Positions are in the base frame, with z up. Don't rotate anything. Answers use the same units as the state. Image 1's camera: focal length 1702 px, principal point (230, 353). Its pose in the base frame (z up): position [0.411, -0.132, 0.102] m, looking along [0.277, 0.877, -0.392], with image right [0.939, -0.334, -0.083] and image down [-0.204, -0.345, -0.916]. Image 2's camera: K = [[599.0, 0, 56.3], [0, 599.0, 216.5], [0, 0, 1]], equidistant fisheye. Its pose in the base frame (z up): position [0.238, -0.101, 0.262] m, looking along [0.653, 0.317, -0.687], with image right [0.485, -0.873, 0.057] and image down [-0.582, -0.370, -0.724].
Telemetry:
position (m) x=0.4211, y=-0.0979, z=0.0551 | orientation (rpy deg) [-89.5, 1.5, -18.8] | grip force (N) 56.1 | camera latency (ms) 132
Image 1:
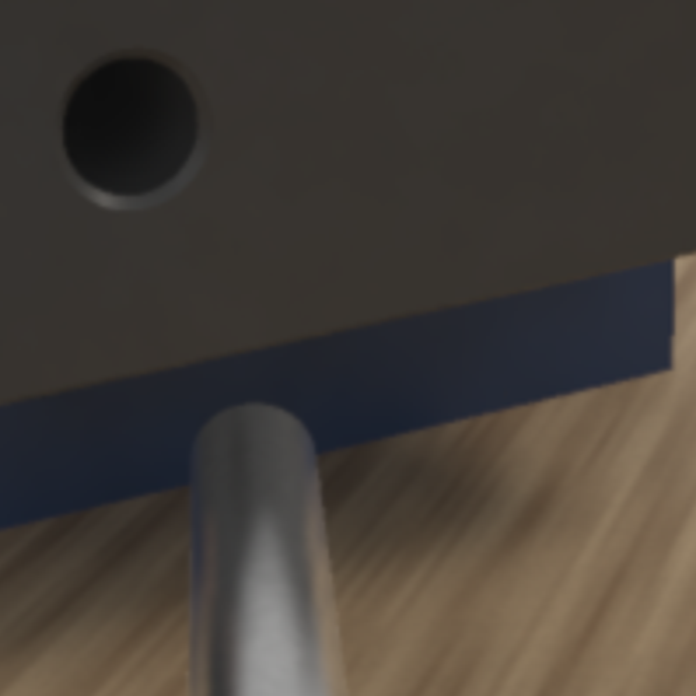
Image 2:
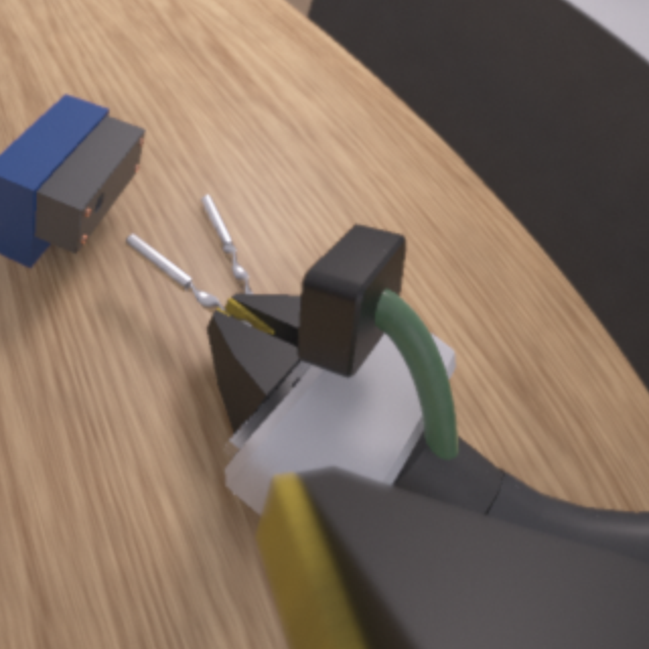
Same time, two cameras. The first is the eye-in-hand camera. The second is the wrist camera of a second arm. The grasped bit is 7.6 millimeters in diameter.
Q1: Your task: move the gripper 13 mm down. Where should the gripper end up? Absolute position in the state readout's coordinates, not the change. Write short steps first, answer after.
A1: Now at x=0.4211, y=-0.0979, z=0.0551
Move by x=0.0000, y=0.0000, z=-0.0130
x: 0.4211 + 0.0000 = 0.4211
y: -0.0979 + 0.0000 = -0.0979
z: 0.0551 - 0.0130 = 0.0421
=> x=0.4211, y=-0.0979, z=0.0421
